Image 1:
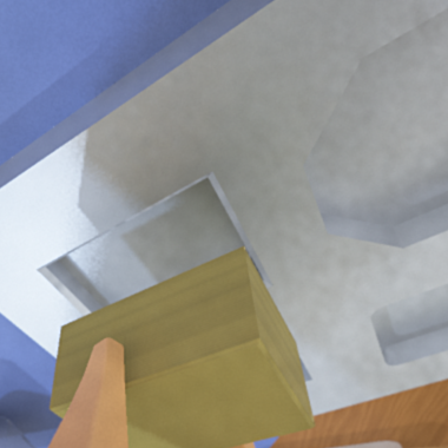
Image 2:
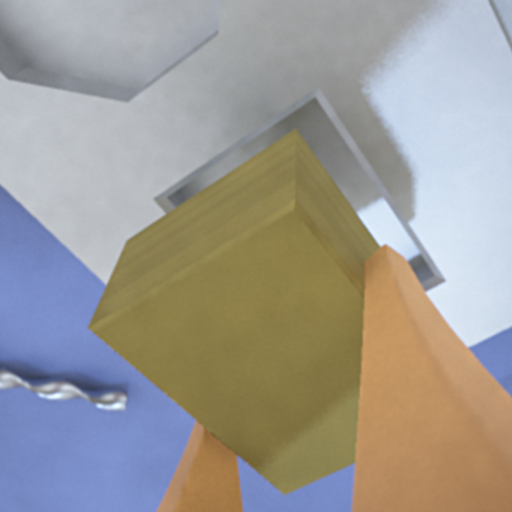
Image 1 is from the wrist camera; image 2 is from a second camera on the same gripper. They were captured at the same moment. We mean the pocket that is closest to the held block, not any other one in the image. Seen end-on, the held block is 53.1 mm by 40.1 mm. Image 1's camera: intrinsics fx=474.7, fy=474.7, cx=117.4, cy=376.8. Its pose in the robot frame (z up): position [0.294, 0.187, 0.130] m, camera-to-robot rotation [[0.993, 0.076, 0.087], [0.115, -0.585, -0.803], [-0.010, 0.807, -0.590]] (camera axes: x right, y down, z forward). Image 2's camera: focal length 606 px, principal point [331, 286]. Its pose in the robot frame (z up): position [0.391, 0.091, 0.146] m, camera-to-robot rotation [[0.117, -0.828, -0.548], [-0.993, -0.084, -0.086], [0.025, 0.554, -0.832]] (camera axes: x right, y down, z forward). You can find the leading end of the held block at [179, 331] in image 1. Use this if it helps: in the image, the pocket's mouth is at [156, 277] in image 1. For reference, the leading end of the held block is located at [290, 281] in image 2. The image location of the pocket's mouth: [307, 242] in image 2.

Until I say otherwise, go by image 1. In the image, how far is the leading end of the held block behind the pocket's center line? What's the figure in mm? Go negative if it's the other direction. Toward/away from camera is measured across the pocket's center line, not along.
-2.4
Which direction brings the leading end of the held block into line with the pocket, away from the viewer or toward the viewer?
away
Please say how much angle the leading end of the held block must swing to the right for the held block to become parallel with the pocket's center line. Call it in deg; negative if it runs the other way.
-2
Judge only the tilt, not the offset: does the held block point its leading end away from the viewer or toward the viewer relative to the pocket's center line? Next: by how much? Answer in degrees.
1 degree toward
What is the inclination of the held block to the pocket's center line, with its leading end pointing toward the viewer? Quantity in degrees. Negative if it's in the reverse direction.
+1
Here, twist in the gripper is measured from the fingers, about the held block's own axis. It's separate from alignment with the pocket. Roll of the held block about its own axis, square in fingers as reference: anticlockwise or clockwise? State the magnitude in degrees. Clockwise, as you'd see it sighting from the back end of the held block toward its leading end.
15 degrees clockwise
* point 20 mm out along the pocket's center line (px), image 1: [158, 324]
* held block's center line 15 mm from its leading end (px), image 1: [181, 375]
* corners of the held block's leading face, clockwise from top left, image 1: [65, 324], [241, 247], [291, 339], [137, 389]
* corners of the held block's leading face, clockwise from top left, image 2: [134, 238], [294, 133], [428, 318], [287, 391]
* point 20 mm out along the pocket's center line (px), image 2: [306, 286]
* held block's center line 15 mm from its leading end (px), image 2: [289, 326]
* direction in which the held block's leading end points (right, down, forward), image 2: [-0.04, -0.58, 0.82]
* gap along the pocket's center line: 25.8 mm
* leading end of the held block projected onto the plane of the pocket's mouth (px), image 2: [293, 223]
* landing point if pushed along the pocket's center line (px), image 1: [173, 270]
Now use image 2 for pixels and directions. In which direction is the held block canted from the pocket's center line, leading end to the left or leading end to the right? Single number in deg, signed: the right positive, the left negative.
-1
